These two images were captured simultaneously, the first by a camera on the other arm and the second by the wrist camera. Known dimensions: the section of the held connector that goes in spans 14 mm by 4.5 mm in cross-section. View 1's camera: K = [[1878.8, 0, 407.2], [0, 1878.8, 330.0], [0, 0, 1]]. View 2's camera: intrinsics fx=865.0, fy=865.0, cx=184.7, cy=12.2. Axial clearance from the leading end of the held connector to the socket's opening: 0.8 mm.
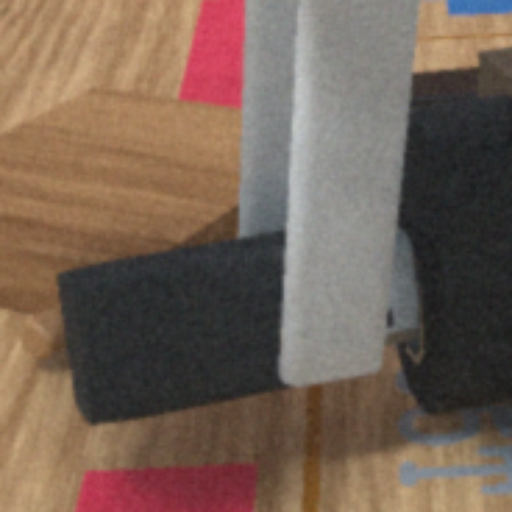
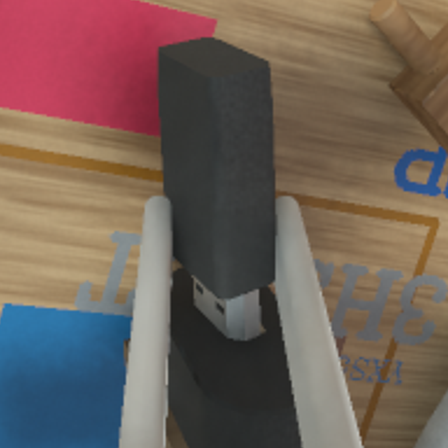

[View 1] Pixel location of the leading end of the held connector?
(411, 284)
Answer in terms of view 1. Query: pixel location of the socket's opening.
(413, 303)
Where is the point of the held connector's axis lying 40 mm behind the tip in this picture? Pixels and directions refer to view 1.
(95, 344)
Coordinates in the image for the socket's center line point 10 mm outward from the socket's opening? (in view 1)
(337, 318)
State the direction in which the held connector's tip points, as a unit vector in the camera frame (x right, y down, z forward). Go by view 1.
[0.92, -0.18, 0.33]
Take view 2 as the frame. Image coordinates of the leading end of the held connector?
(223, 317)
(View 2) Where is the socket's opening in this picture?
(226, 307)
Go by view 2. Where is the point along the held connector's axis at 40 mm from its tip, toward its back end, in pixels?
(212, 72)
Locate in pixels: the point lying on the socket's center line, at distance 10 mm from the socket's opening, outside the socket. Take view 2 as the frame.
(226, 250)
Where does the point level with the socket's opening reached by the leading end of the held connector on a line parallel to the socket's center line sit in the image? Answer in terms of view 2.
(223, 322)
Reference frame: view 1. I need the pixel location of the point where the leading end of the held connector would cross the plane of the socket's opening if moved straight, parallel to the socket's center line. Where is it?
(416, 283)
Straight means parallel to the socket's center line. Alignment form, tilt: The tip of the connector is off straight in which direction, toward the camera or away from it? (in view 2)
The tip is off straight by 2° away from the camera.
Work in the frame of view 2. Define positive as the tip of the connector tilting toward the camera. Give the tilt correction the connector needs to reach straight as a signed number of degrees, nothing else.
2
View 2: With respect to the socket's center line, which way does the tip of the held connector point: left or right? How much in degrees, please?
Right, 2°
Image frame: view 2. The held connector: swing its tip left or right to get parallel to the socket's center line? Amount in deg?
Left, 2°
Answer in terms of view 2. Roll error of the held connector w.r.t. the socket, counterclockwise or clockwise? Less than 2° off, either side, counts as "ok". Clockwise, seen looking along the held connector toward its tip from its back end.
Counterclockwise
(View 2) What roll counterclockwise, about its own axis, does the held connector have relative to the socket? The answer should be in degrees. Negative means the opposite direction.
11
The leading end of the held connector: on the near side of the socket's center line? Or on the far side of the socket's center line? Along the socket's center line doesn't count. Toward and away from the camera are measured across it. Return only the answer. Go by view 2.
Near side
